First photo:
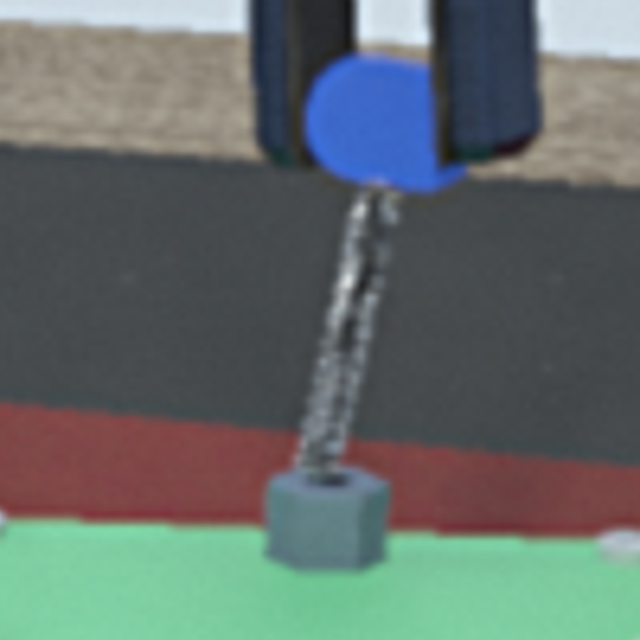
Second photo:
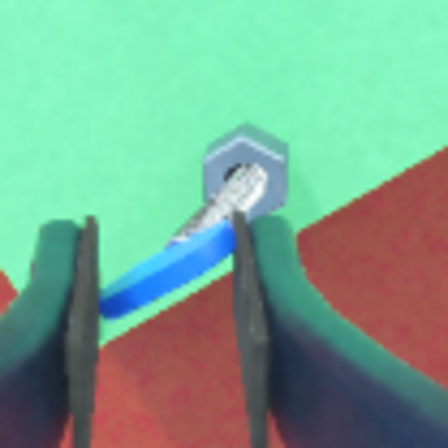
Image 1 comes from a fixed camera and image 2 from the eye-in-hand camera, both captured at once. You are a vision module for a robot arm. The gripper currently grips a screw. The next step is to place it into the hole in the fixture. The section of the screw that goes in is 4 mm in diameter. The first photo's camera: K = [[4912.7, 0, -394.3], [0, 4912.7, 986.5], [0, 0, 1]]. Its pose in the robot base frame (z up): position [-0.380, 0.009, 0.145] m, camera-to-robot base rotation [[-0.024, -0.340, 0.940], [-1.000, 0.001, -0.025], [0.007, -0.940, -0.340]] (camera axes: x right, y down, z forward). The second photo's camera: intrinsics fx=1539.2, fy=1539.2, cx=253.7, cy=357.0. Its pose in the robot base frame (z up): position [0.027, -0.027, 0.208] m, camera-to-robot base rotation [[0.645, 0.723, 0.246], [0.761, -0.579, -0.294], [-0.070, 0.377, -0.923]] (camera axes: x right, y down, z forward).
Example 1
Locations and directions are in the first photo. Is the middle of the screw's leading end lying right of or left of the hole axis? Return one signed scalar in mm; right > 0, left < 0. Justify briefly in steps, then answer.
Leading end at (316, 470), hole at (329, 479)
Gap along the axis ≈ 0.8 mm
Pushed straight in, it lands at (316, 478)
Its miss has a component of 13.0 px left
Scale that way ≈ 11.07 px/mm
Offset = 13.0 / 11.07 = 1.2 mm
Answer: -1.2

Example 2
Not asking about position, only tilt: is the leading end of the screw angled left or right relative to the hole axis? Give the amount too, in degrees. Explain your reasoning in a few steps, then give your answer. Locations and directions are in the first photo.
Leading end at (316, 470)
30 mm back along its center line: (387, 154)
If it were straight, that would be at (335, 141)
The difference has a component of 52.8 px right
At about 11.38 px/mm, that's 52.8 / 11.38 = 4.6 mm
Its tail end leans asin(4.6 / 30) = 9° that way, so its leading end points left
Answer: 9° left

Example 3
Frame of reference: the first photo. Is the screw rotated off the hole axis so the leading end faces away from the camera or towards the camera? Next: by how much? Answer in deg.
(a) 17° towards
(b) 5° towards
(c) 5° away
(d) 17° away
c
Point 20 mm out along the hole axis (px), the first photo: (341, 262)
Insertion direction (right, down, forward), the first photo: [-0.01, 0.94, 0.34]
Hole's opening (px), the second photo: (243, 183)
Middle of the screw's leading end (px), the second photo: (251, 180)
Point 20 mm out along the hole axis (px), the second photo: (228, 236)
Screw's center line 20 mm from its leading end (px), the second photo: (203, 231)
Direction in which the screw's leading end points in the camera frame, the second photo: [0.25, -0.37, 0.90]
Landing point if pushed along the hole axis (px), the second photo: (252, 178)

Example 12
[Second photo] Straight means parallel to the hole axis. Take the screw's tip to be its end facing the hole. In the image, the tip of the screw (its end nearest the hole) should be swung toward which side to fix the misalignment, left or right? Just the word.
left

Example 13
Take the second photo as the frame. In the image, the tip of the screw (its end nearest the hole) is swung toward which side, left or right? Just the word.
right
